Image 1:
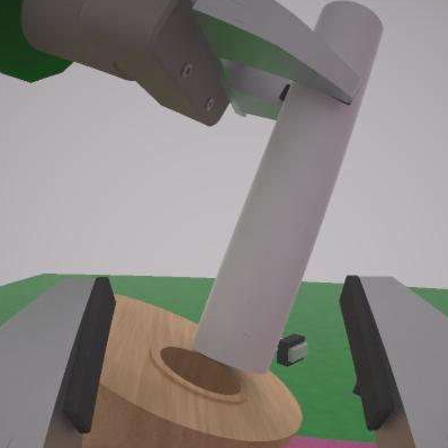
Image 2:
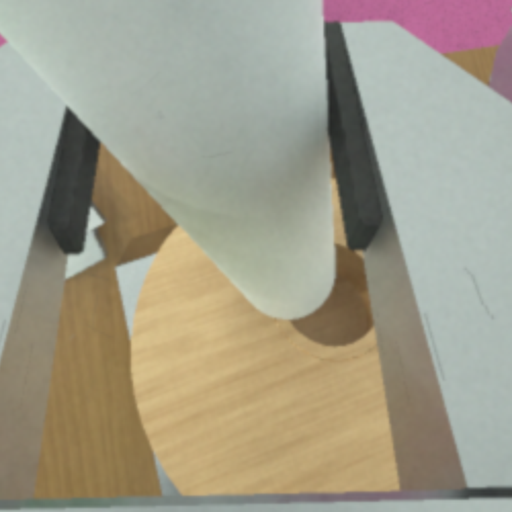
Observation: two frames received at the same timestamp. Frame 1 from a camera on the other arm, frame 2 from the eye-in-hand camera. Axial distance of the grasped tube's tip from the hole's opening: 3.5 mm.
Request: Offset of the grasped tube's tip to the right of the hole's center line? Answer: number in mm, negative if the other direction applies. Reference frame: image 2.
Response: -12
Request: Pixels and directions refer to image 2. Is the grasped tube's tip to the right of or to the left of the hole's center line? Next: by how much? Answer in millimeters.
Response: 12 mm left
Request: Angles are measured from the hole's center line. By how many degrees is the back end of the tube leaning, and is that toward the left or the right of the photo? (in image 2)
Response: 5°, toward the left.
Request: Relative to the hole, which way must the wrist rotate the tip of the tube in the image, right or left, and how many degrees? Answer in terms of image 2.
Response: Left, 5 degrees
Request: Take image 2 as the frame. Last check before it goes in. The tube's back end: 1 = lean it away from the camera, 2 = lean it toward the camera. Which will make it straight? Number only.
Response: 1
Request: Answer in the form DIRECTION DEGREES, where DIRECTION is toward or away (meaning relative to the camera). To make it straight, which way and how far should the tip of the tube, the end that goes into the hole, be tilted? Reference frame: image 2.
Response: toward 9
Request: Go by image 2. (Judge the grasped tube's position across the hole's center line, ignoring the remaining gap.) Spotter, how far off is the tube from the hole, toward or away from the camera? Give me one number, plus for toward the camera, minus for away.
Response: -1 mm
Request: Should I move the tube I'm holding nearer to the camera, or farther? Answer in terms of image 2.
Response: I should move it nearer.
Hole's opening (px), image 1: (201, 369)
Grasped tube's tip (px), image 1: (229, 358)
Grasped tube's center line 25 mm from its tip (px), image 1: (258, 281)
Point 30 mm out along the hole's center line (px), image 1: (249, 274)
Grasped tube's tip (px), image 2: (285, 265)
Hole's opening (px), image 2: (329, 291)
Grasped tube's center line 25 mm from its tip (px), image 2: (275, 241)
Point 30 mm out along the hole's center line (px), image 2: (345, 248)
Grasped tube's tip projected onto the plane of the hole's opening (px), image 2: (284, 270)
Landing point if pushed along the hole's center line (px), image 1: (224, 368)
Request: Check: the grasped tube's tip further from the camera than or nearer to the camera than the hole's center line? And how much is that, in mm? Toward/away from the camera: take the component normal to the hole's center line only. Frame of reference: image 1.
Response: 11 mm further
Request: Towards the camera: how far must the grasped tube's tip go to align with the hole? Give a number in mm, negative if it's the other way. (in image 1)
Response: 11
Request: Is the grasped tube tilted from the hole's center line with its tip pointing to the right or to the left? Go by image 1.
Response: Right
